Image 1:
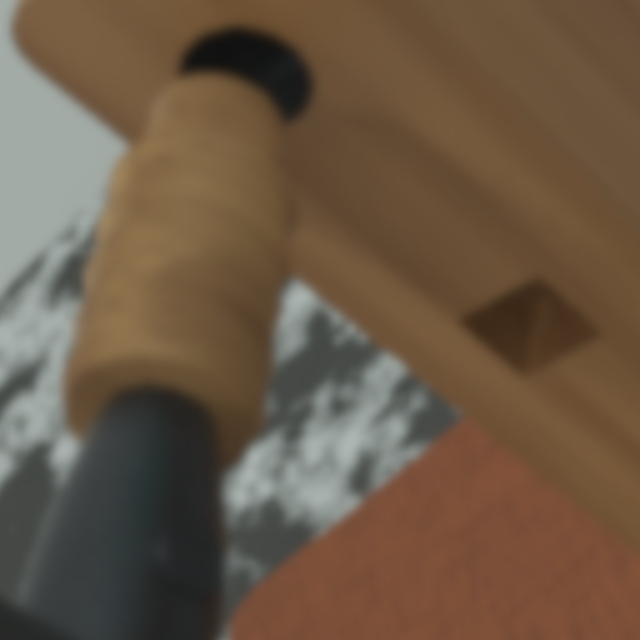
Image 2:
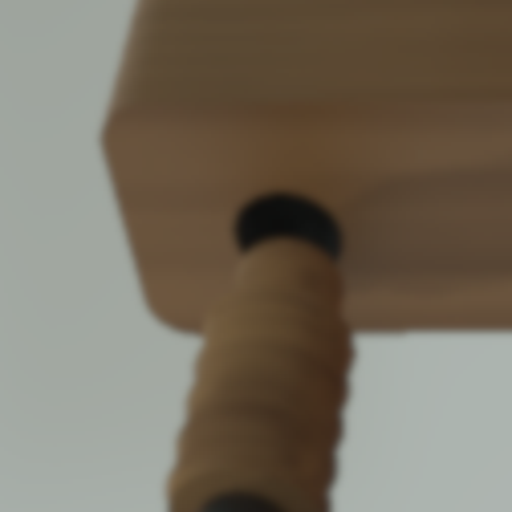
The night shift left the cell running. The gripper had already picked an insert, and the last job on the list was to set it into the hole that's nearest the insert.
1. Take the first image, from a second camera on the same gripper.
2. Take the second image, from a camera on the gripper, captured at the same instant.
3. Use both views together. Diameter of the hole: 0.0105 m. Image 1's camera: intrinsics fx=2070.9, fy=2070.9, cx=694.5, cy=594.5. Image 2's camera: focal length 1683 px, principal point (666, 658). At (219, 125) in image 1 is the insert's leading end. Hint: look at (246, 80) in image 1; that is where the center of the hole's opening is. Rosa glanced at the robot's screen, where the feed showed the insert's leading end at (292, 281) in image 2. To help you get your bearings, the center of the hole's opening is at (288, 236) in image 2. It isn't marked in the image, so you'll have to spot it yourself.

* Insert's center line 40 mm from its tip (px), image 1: (140, 518)
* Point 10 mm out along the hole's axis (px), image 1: (234, 167)
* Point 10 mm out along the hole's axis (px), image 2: (278, 305)
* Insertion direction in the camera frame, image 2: [-0.05, -0.79, 0.61]
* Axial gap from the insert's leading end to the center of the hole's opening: 3.2 mm
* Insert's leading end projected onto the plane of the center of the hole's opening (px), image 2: (295, 259)
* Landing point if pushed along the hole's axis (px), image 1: (223, 98)

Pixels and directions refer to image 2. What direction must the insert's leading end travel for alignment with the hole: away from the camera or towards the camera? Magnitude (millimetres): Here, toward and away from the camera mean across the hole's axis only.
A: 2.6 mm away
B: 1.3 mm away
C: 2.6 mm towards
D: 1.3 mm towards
C

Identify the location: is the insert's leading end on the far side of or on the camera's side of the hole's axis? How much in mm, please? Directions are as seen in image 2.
Far side, 2.6 mm

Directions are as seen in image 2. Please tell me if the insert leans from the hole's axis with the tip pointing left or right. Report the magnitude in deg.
Right, 2°

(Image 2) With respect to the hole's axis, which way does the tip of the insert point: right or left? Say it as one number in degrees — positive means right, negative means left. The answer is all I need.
2
